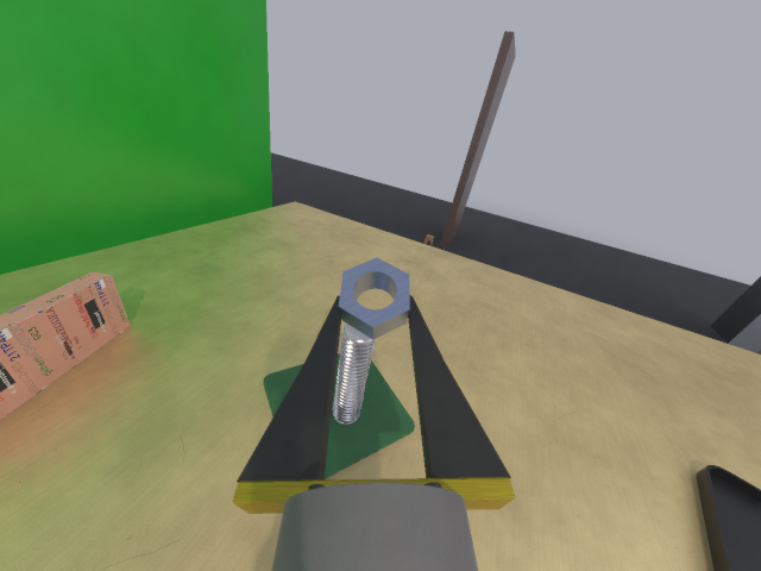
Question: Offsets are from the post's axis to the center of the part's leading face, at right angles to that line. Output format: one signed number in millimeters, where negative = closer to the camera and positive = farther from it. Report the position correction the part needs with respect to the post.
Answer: 7

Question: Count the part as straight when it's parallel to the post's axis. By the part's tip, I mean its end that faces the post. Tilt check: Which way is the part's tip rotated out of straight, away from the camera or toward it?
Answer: The tip is rotated 30° away from the camera.

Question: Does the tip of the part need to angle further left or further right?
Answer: Further left

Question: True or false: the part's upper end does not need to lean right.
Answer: false

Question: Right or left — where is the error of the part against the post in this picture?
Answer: Right
